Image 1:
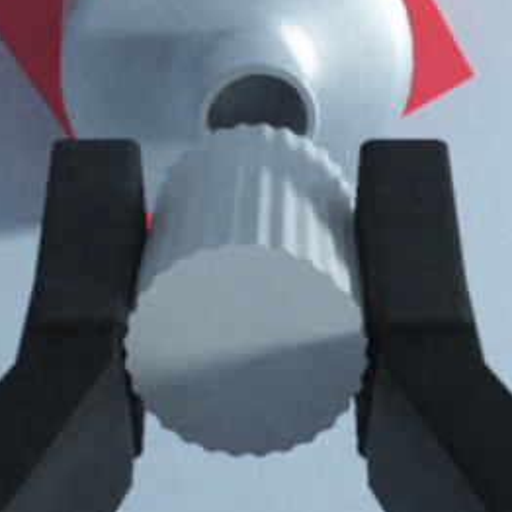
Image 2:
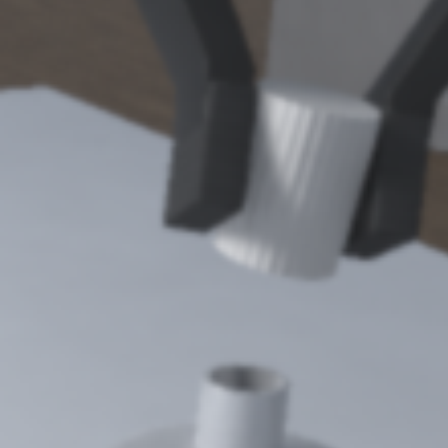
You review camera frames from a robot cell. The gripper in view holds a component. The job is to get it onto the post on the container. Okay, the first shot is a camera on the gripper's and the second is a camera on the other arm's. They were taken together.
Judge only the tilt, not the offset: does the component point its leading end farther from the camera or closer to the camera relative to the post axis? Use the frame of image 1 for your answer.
farther

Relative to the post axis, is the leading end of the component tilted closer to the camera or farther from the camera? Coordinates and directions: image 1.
farther

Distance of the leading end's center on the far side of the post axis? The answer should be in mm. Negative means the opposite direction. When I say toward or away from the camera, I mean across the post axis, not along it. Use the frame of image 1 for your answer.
+1.3

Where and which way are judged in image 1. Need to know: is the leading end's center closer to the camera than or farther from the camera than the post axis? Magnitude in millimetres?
1.3 mm farther

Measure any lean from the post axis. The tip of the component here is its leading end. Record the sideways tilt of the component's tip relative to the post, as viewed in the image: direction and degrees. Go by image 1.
Right, 8°

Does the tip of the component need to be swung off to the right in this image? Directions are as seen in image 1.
No.
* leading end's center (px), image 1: (254, 216)
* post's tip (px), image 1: (257, 122)
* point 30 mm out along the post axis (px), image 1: (296, 229)
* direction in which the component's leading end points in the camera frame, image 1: [0.03, -0.32, 0.95]
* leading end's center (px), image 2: (274, 257)
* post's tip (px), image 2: (246, 378)
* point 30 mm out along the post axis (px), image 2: (264, 214)
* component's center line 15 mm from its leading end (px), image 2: (298, 174)
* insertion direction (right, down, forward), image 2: [-0.07, 0.93, 0.36]
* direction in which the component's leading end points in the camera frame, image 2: [-0.23, 0.91, 0.34]
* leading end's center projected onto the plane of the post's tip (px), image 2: (262, 374)
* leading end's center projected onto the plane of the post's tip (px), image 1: (231, 140)
